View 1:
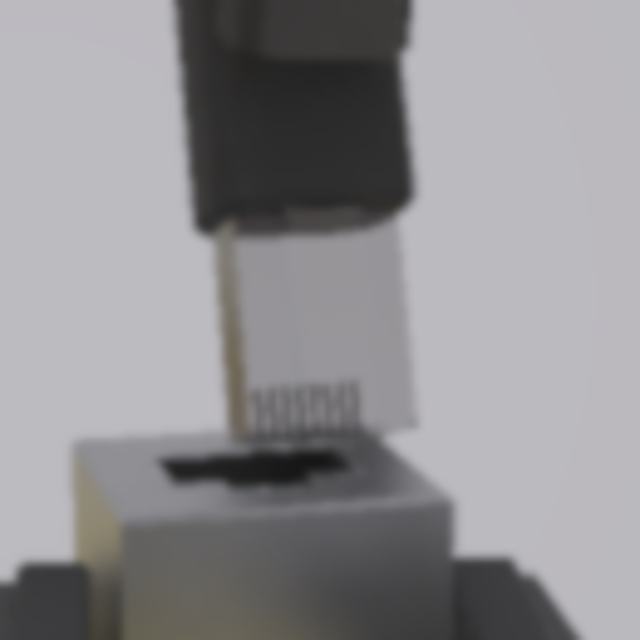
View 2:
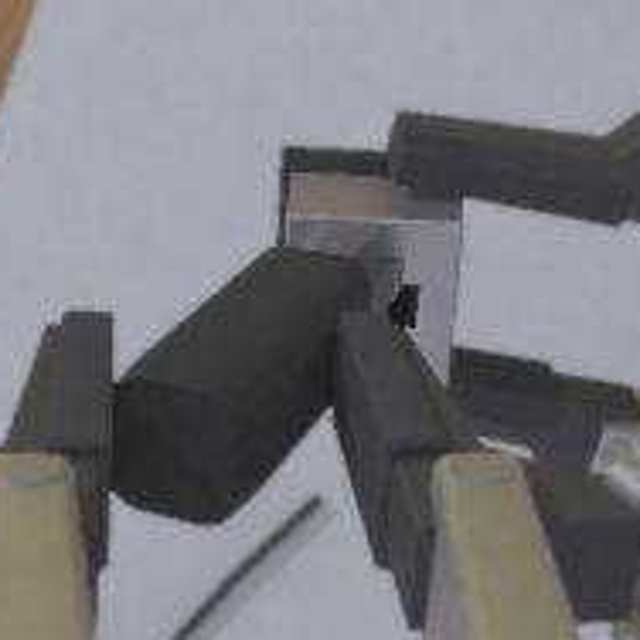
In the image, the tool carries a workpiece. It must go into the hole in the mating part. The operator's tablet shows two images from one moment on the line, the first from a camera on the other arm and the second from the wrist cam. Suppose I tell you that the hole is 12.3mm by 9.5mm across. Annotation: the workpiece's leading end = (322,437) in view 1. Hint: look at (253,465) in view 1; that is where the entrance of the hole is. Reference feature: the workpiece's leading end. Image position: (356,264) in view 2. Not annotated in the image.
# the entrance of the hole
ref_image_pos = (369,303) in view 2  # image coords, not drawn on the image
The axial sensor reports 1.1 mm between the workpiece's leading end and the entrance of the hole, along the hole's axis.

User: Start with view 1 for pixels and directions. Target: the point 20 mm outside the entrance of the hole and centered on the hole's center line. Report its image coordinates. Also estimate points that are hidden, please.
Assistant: (250,166)

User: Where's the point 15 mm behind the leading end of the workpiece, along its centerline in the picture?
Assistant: (303,220)

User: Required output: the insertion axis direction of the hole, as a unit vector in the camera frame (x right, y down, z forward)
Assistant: [0.03, 0.98, 0.18]

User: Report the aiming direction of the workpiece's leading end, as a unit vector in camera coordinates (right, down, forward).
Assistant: [0.07, 0.99, -0.15]

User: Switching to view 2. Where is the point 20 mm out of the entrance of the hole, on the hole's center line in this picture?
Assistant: (371,377)

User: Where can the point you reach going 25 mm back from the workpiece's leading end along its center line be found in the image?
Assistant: (277,345)

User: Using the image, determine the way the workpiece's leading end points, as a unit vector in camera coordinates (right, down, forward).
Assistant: [0.47, -0.24, 0.85]

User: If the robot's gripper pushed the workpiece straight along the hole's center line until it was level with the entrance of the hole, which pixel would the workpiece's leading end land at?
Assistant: (356,261)

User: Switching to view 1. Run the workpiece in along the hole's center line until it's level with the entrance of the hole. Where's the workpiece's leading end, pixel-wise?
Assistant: (322,453)

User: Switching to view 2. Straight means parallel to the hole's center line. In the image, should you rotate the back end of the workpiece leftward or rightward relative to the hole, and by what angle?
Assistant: Rightward, 19°

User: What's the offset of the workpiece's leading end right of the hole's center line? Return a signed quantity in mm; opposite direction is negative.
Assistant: -1.5

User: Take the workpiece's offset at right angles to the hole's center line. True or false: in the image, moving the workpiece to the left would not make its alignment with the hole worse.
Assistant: False

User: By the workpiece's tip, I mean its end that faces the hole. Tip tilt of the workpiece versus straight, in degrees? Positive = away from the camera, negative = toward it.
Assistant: +2°

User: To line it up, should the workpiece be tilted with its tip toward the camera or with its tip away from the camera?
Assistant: Tilt it 2° with its tip toward the camera.

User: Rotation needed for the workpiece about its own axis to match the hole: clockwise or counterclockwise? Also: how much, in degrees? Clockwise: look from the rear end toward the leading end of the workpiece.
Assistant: 1° clockwise

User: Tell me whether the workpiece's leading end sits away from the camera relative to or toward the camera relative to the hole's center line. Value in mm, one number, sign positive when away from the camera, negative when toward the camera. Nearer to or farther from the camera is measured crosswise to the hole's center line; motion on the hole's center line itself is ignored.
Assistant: -5.5

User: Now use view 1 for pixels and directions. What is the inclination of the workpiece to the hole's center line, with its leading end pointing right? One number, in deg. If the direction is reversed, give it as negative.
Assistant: +5

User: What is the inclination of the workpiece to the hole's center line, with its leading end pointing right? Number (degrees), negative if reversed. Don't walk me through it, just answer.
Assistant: +5
